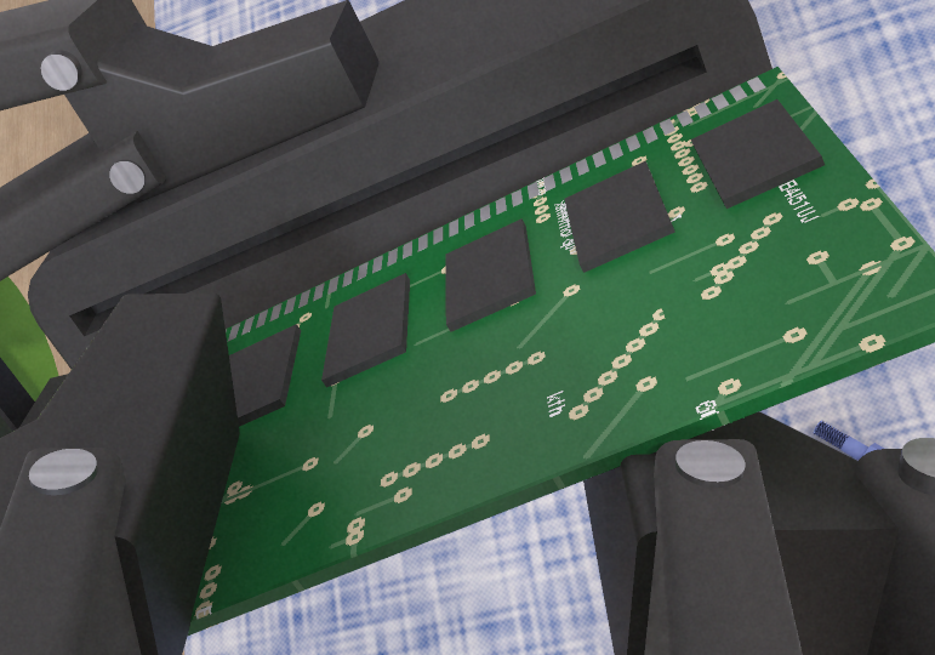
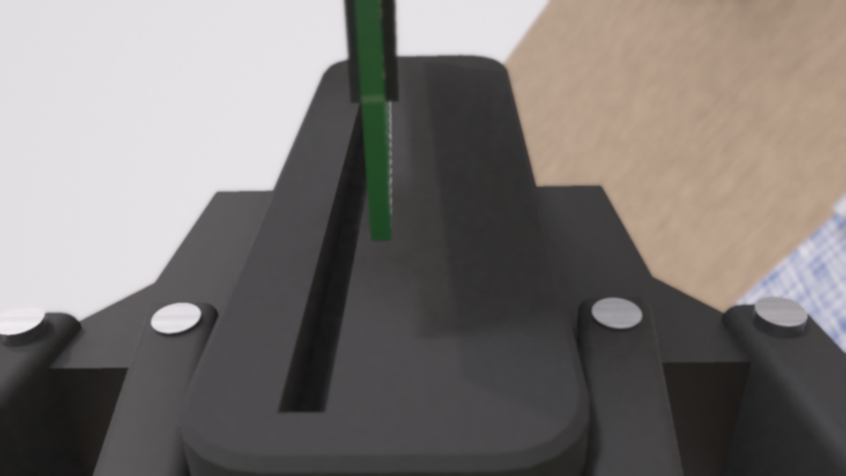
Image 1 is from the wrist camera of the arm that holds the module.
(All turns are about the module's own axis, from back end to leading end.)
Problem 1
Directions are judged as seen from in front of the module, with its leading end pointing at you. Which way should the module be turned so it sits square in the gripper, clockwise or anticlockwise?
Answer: anticlockwise
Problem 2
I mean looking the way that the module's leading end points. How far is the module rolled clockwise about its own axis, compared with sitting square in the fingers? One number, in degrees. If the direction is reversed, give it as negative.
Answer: -26
